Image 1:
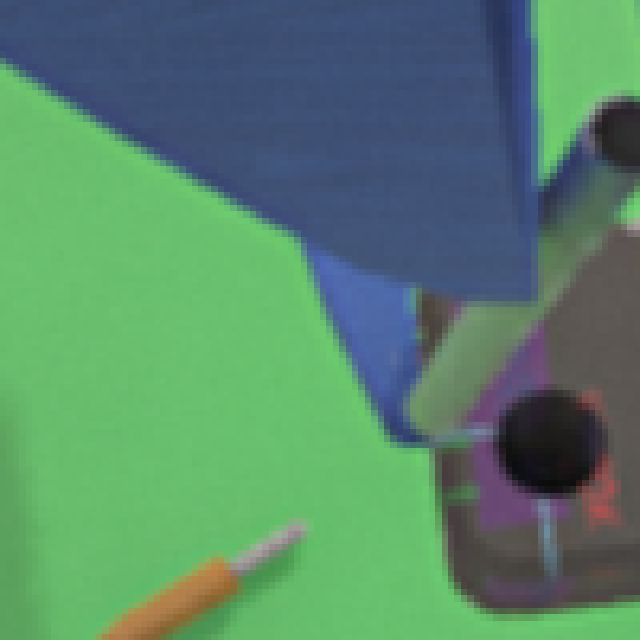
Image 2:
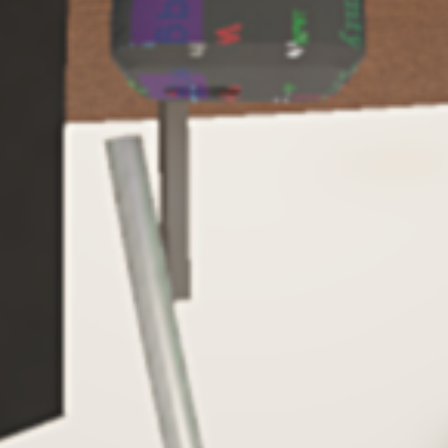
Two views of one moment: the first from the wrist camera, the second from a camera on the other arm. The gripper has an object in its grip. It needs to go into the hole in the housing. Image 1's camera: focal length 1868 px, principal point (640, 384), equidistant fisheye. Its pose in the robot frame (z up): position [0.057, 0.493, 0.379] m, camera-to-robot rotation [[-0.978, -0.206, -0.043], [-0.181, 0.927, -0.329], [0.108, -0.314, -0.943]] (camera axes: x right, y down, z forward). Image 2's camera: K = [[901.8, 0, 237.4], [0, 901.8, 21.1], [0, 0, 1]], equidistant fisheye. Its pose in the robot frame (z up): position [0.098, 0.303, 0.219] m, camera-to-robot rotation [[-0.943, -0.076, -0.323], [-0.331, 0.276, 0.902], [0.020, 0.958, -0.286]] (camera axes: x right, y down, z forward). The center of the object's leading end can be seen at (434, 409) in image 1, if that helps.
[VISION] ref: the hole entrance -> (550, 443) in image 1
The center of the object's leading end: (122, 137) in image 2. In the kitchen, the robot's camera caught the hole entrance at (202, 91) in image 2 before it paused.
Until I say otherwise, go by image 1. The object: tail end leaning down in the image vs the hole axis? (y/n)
no

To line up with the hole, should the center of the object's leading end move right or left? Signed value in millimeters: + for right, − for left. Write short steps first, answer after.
Tip at (434, 409), hole at (550, 443)
Gap along the axis ≈ 7.7 mm
Pushed straight in, it lands at (435, 427)
Its miss has a component of 115.5 px left
Scale that way ≈ 9.37 px/mm
Offset = 115.5 / 9.37 = 12.3 mm
Answer: 12.3

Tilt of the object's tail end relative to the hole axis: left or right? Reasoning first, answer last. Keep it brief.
Tip at (434, 409)
50 mm back along its center line: (552, 240)
If it were straight, that would be at (429, 251)
The difference has a component of 122.7 px right
At about 12.92 px/mm, that's 122.7 / 12.92 = 9.5 mm
Its tail end leans asin(9.5 / 50) = 11° that way, so its tip points left
Answer: right
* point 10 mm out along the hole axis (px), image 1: (555, 421)
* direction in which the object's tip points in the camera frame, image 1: [-0.28, 0.28, 0.92]
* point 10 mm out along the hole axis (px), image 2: (201, 155)
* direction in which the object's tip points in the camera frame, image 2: [-0.19, -0.95, 0.23]
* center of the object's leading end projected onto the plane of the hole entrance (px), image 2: (124, 88)

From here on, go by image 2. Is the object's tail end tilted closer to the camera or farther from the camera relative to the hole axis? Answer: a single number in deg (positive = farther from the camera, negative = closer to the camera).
-1

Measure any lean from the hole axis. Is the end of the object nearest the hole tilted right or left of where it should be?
left

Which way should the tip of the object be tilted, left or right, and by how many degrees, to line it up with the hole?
Right, 11 degrees
